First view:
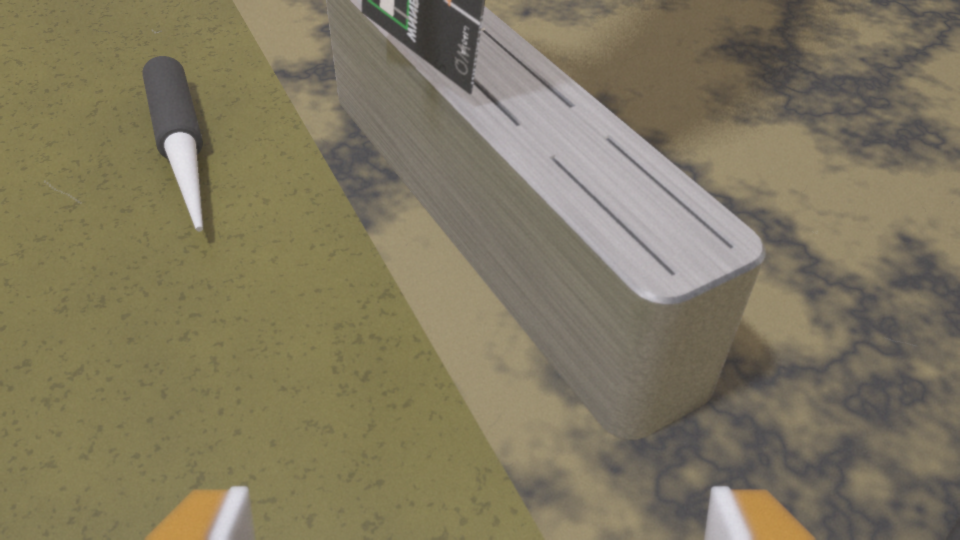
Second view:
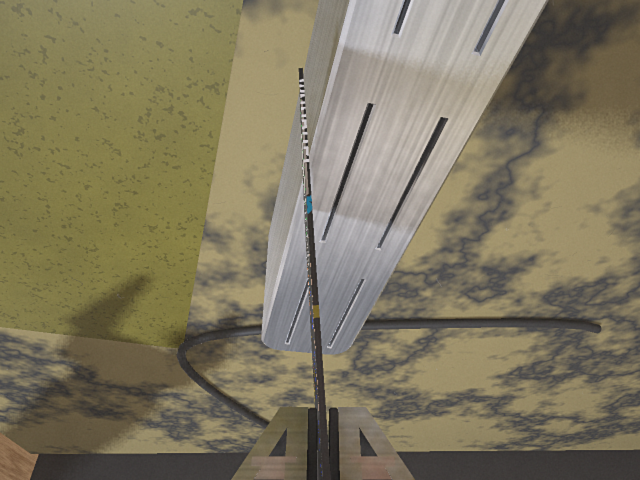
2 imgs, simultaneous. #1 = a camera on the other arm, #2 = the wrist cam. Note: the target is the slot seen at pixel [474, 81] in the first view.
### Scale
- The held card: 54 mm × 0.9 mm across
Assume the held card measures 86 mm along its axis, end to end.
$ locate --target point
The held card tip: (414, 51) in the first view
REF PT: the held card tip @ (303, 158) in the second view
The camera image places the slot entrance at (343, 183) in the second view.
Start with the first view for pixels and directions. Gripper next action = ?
Tilt the held card's rear end 6° left and 3° farther from the camera, pivoting on its tip. Turn it 13° clockwise, as seen from its rear end. Shift the held card 19 mm right and 5 mm closer to the camera. Then push it straight in.
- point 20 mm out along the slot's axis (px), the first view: (474, 25)
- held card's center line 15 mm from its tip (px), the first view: (417, 10)
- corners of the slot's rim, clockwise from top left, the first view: (434, 45), (437, 44), (518, 121), (515, 123)
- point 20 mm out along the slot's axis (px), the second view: (347, 234)
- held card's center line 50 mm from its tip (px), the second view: (314, 340)
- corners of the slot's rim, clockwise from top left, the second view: (367, 108), (372, 109), (325, 239), (322, 239)
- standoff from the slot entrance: 8 mm
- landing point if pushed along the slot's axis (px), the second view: (304, 138)
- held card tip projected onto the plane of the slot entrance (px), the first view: (415, 73)
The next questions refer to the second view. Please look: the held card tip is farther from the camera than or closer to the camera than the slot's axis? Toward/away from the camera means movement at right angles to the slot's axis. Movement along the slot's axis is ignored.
closer
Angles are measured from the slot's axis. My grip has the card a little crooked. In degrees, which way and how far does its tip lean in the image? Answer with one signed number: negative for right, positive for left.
3°
